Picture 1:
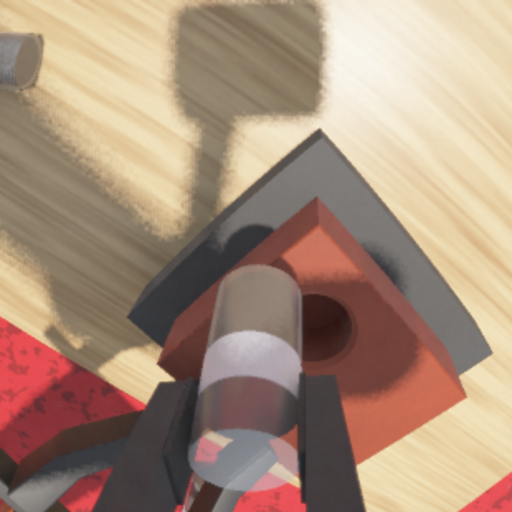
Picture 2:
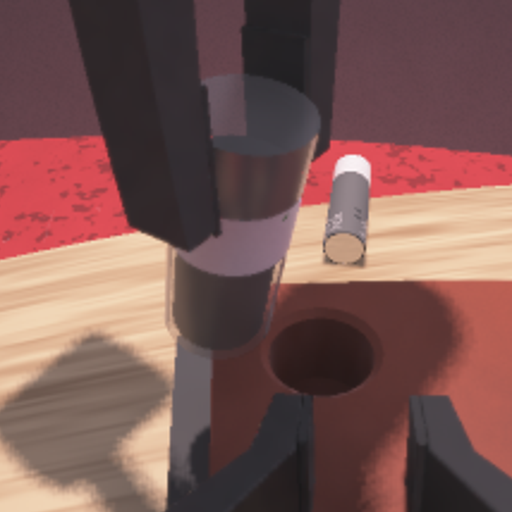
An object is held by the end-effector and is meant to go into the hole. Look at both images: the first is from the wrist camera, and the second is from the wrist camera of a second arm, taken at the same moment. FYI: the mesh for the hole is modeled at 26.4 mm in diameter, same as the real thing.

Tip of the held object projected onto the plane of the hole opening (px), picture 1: [262, 280]
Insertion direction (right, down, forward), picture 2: [-0.07, 0.63, 0.77]
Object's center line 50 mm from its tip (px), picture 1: [246, 434]
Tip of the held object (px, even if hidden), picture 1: [259, 297]
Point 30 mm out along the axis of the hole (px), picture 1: [313, 385]
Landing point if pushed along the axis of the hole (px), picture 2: [221, 352]
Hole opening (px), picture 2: [322, 349]
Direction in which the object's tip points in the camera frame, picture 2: [-0.25, 0.52, 0.82]
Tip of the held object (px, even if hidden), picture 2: [217, 317]
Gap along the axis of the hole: 12.0 mm
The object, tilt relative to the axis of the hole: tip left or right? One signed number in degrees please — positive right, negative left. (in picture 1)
-1.1
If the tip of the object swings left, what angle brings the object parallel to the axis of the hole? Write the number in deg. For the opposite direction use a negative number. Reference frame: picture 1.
-1.1
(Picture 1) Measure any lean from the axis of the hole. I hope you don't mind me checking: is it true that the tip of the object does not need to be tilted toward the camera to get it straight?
Yes
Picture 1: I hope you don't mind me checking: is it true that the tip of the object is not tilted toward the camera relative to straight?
No
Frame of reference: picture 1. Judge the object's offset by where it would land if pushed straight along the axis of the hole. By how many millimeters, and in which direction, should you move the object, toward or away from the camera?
17.6 mm away from the camera
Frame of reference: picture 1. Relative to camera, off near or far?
Near
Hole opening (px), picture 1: [312, 332]
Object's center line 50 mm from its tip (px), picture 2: [243, 146]
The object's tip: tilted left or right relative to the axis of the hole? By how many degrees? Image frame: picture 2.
Left, 9.3 degrees
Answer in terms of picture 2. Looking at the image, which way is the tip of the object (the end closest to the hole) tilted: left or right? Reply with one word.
left
